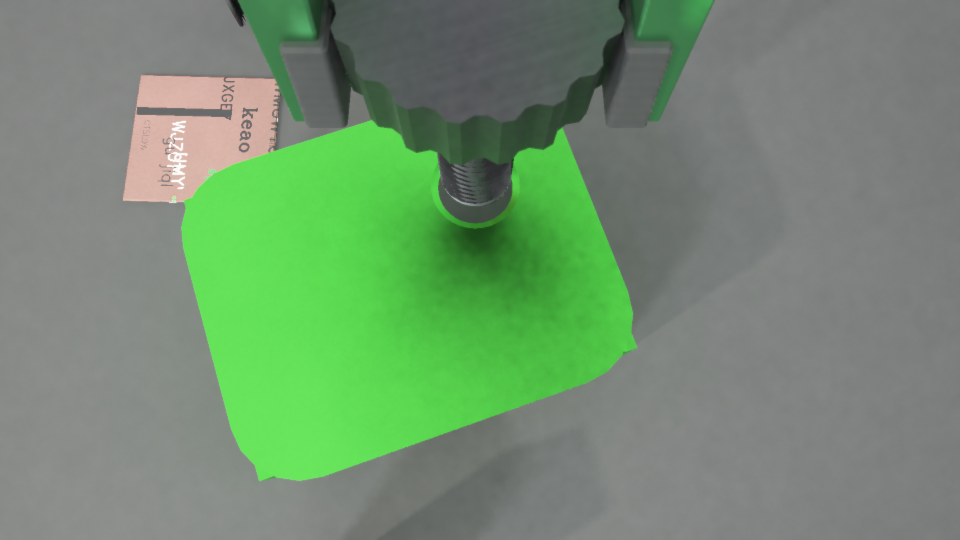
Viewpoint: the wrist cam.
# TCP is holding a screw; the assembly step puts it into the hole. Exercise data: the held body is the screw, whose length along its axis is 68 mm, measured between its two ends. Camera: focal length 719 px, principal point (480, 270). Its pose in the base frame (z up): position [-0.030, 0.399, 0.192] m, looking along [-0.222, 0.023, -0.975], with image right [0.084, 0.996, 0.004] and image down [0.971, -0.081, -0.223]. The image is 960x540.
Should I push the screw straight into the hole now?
Yes. It's lined up and straight, so slide it straight in.

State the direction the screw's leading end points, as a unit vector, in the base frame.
[0.00, 0.00, -1.00]

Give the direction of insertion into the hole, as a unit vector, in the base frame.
[0.00, 0.00, -1.00]

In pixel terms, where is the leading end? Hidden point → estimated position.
(475, 173)

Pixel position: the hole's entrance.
(475, 185)

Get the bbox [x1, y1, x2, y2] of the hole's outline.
[437, 150, 512, 221]

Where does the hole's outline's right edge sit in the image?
(512, 185)

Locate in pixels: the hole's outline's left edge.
(437, 185)

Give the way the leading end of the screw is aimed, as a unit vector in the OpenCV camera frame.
[-0.01, 0.23, 0.97]

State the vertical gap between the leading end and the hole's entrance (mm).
6.4

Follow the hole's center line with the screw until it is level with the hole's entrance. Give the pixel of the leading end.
(475, 183)

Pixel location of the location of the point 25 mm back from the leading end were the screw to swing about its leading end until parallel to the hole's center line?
(475, 125)

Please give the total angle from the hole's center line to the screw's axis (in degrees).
0
